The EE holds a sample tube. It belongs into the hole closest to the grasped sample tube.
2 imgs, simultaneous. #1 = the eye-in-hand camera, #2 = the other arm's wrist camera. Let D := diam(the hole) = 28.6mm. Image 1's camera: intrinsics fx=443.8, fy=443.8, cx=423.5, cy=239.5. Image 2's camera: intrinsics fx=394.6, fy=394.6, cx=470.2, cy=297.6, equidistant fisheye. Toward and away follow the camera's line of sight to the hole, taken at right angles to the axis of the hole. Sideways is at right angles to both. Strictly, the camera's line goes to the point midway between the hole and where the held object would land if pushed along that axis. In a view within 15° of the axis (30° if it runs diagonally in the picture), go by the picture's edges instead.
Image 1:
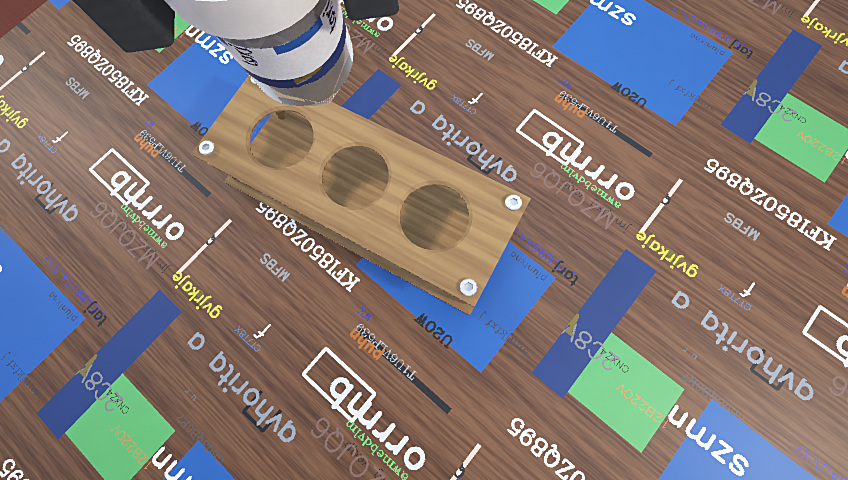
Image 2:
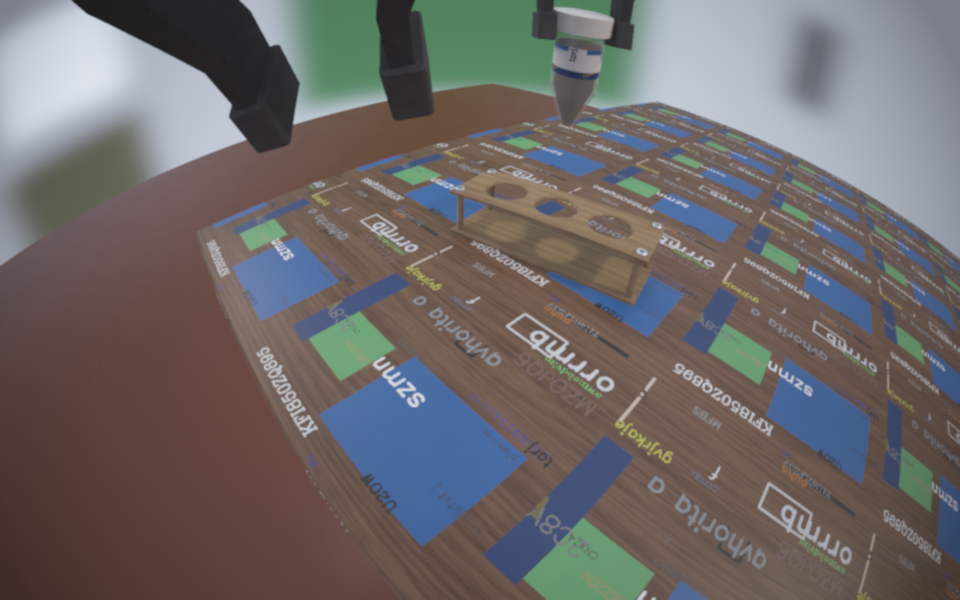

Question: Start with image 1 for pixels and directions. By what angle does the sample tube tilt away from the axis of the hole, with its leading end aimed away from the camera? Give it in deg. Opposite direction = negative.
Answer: +10
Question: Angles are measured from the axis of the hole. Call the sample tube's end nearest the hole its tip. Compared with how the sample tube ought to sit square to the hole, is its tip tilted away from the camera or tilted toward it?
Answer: Away from the camera
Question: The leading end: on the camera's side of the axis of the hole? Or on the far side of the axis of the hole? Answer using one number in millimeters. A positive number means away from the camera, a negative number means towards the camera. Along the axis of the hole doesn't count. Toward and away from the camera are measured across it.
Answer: +2
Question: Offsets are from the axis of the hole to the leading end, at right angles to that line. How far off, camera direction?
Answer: 2 mm too far from the camera.
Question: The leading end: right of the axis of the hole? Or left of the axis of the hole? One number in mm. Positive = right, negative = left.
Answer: +1
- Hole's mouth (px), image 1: (354, 175)
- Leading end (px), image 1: (322, 95)
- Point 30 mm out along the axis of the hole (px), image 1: (339, 141)
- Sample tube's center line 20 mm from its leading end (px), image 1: (305, 62)
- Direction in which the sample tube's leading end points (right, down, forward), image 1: [0.00, 0.10, 1.00]
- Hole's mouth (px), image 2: (556, 206)
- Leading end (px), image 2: (566, 124)
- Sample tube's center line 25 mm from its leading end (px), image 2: (573, 86)
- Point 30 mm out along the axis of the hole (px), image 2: (561, 163)
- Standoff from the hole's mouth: 55 mm
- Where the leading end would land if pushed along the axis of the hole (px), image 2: (556, 204)
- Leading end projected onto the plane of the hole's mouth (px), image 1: (356, 169)
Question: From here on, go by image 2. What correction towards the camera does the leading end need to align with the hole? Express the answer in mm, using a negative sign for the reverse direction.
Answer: +2
